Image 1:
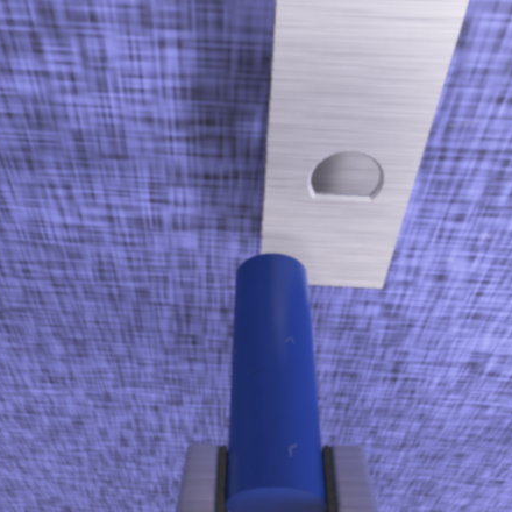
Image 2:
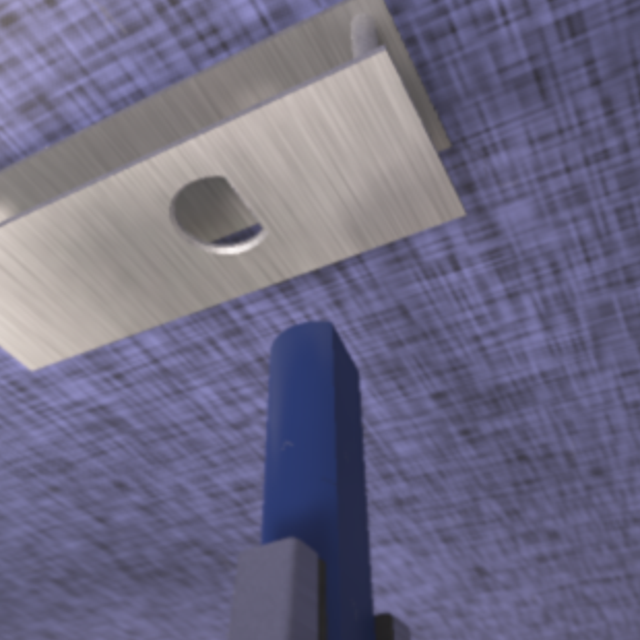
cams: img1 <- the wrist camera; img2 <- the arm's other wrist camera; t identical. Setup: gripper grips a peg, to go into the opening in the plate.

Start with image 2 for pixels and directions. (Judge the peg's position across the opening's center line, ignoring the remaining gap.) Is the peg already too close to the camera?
No

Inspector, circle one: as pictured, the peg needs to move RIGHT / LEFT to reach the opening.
Left

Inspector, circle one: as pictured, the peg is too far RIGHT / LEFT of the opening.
Right

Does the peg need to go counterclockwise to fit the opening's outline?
Yes

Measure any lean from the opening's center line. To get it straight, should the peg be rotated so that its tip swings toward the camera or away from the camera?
Toward the camera

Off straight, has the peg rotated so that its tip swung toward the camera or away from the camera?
Away from the camera

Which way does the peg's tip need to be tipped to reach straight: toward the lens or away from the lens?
Toward the lens, by 2°.
